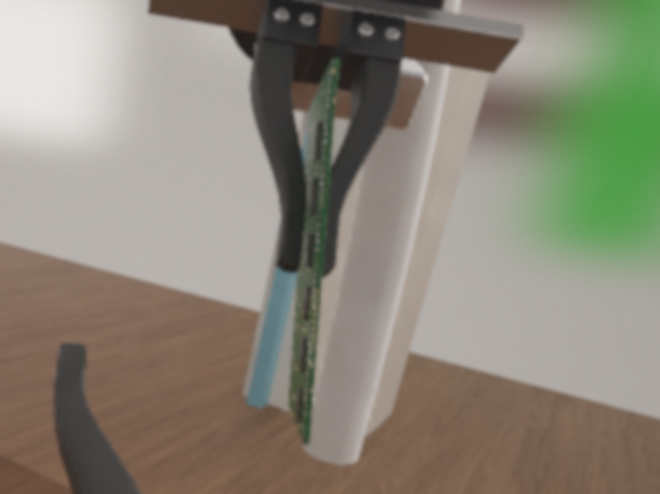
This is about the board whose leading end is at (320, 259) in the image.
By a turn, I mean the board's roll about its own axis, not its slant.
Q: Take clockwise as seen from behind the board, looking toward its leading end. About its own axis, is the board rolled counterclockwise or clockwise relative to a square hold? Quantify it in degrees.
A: 8 deg clockwise
